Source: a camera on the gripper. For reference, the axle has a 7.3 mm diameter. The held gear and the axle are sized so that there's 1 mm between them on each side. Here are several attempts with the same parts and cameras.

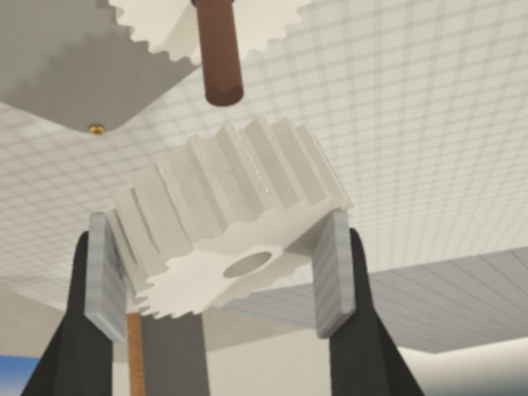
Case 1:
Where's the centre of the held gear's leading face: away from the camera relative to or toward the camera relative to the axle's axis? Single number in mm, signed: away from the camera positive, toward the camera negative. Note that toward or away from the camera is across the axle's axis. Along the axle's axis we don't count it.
3.7
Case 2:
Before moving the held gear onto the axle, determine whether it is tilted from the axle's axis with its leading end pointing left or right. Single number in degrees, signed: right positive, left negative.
-17
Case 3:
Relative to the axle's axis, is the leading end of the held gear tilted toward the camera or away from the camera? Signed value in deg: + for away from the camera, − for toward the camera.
0
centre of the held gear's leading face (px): (214, 192)
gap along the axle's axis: 17.8 mm

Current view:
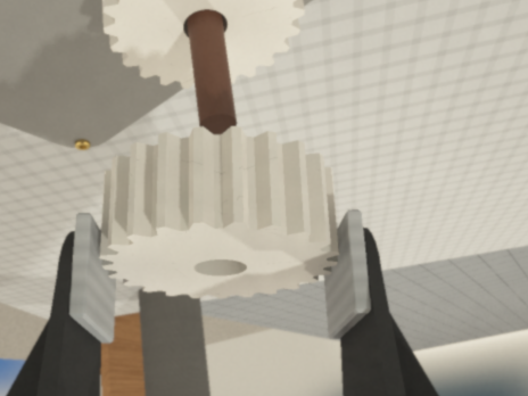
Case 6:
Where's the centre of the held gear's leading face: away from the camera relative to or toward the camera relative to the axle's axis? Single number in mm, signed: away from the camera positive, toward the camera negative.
-1.6
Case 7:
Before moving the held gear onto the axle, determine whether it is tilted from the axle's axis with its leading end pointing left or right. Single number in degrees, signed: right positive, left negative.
6
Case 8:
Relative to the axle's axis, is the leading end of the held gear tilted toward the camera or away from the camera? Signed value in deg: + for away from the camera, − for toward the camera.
0
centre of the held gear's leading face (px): (219, 188)
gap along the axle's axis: 14.3 mm

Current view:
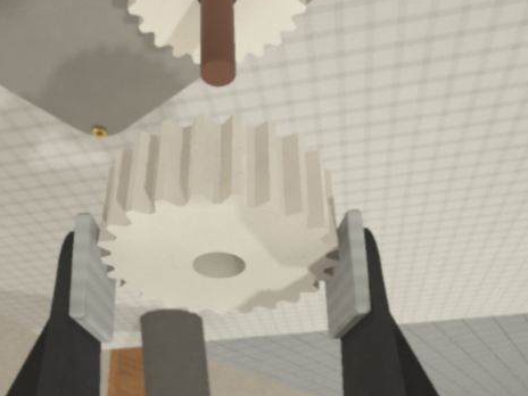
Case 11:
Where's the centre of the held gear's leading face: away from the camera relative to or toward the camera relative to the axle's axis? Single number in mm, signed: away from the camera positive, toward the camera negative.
2.4
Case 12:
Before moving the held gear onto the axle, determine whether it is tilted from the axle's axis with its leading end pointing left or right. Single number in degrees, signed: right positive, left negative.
2
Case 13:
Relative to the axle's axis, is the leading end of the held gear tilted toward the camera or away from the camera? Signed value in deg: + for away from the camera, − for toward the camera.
3
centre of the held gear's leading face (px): (220, 193)
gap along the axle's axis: 27.3 mm

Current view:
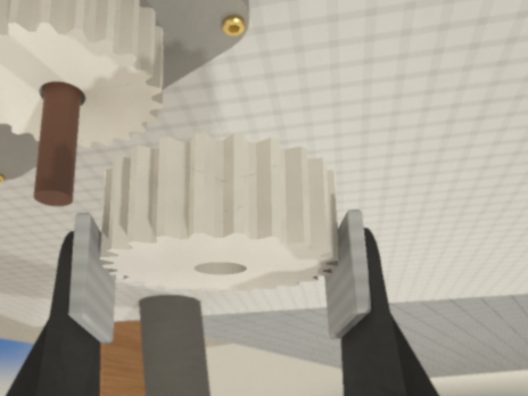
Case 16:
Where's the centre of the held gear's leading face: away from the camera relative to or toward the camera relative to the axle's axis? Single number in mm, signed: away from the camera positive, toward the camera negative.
-12.9
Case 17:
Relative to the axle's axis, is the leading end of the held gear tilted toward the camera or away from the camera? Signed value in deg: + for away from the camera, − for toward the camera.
-4
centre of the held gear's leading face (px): (220, 187)
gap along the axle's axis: 1.7 mm

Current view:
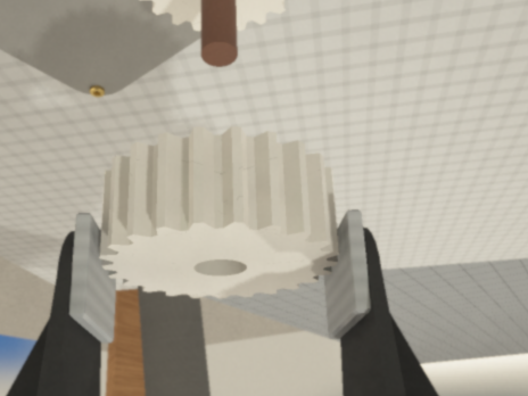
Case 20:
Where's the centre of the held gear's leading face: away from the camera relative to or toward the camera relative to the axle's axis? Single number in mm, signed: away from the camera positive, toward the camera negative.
0.6
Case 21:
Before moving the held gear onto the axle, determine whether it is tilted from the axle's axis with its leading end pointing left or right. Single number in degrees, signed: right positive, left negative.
0
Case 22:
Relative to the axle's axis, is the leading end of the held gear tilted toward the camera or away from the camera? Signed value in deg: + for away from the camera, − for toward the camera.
0
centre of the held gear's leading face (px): (219, 188)
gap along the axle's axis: 29.0 mm

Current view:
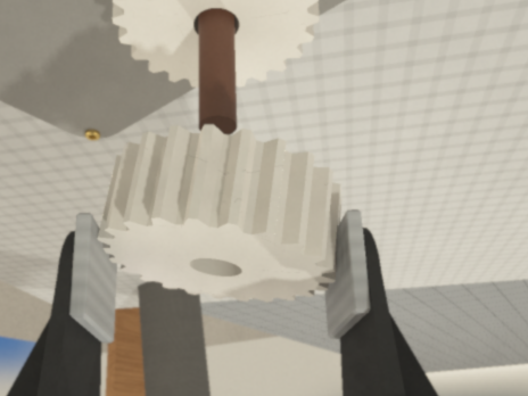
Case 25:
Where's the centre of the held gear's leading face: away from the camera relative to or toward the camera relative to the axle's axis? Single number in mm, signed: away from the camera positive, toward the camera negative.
0.8
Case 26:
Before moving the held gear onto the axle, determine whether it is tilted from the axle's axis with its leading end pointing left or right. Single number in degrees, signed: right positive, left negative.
9
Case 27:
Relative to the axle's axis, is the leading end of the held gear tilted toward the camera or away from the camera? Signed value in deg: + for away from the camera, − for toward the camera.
0
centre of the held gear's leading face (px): (228, 189)
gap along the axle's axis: 12.6 mm

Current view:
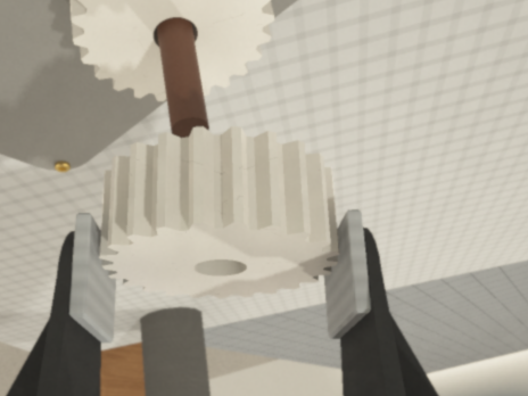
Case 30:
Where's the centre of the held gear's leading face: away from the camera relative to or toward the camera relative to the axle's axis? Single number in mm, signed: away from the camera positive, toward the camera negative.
0.4
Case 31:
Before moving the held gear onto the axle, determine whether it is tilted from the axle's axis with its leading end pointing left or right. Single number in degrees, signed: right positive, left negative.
8
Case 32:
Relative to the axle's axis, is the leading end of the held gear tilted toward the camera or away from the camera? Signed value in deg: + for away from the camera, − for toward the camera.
-3
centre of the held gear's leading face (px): (219, 188)
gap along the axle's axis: 13.4 mm

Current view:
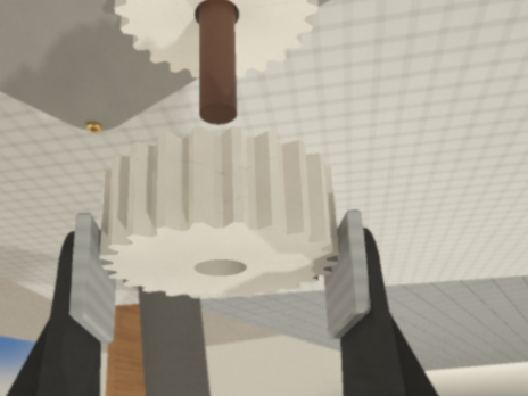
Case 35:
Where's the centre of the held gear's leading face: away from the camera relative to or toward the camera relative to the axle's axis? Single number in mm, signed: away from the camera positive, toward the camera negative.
0.0
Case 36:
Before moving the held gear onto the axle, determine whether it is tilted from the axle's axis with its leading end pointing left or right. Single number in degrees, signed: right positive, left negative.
0
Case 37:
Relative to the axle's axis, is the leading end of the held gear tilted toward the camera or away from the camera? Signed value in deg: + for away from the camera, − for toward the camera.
0
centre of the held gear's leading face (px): (219, 188)
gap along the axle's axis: 15.7 mm
